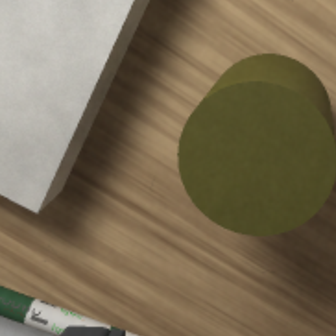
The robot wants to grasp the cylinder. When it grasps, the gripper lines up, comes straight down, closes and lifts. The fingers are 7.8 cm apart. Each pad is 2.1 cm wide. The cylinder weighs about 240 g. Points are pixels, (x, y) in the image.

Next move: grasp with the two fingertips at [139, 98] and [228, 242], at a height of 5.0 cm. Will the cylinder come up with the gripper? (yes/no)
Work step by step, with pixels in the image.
Way in: clear.
The fingers overlap it by 3.2 cm from their tips.
They meet a corner or a slope.
That's too steep for friction to hold.
Answer: no
